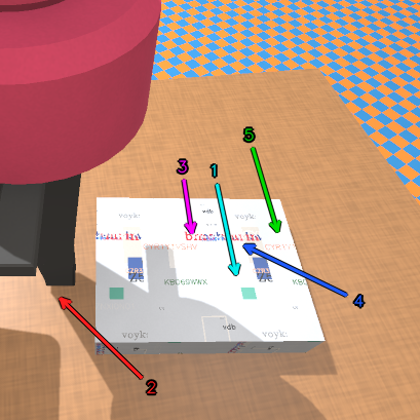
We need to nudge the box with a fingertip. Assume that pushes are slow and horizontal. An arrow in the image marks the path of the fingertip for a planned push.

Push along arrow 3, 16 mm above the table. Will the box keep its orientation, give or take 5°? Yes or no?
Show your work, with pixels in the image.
The push goes from (184, 180) to (191, 232).
In the image, it goes mostly down.
The center of mass is at (195, 270). Projected to the push's height, it's at (197, 266).
The push's line passes through the center of mass.
Pushing down, through the center of mass, slides it with almost no turn.
Answer: Yes
